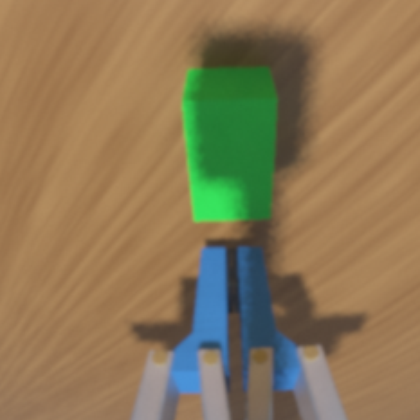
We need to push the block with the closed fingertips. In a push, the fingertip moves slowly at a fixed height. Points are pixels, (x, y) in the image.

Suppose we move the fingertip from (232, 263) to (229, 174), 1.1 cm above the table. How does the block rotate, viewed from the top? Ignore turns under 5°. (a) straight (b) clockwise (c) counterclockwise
a
